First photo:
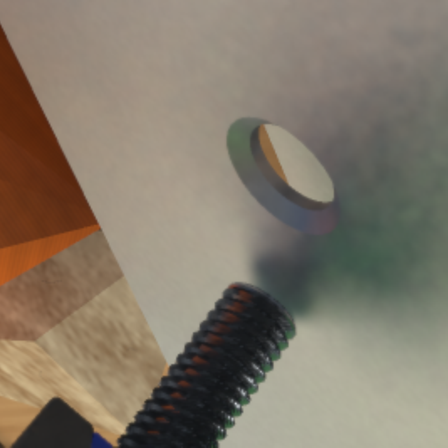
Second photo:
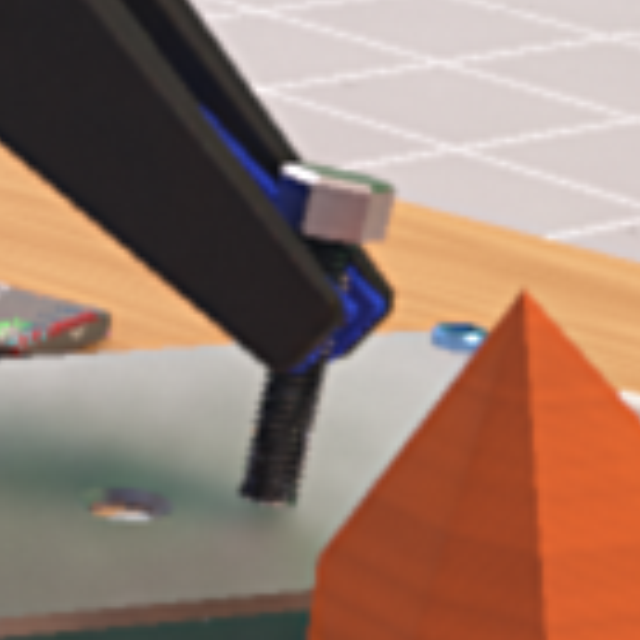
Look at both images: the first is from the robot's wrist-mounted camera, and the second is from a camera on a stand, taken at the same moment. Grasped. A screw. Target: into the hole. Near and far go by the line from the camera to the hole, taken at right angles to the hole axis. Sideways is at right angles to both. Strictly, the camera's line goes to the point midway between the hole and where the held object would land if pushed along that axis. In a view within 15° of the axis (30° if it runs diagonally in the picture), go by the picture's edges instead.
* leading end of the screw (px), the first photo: (263, 308)
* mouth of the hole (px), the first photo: (282, 176)
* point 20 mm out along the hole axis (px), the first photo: (64, 388)
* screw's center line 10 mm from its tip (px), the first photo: (182, 423)
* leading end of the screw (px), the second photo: (266, 500)
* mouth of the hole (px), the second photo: (124, 503)
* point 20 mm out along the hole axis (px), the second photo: (144, 308)
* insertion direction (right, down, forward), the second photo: [-0.03, 0.95, 0.31]
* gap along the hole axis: 1.5 mm
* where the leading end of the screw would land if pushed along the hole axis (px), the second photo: (265, 514)
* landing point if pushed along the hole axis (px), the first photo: (276, 293)
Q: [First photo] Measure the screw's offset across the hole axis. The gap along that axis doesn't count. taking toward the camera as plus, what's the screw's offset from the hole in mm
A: -12.3 mm
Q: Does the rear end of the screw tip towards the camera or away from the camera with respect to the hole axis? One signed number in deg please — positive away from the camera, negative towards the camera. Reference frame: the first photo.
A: 4
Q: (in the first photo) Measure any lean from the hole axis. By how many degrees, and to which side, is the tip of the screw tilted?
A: 8° to the left
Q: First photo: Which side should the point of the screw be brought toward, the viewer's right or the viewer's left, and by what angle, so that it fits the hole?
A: The viewer's right, 8°
